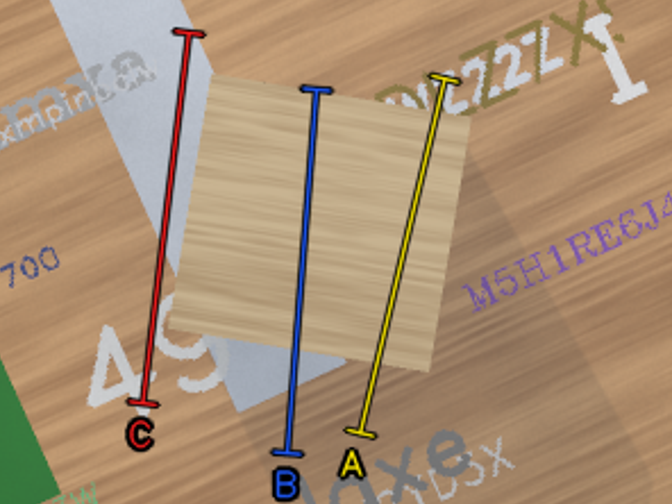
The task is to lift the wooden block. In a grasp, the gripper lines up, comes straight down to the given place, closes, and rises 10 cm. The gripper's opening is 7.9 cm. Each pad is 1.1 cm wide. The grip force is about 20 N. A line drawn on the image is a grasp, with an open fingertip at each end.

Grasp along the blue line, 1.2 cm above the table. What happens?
It's held firmly, and lifts cleanly.
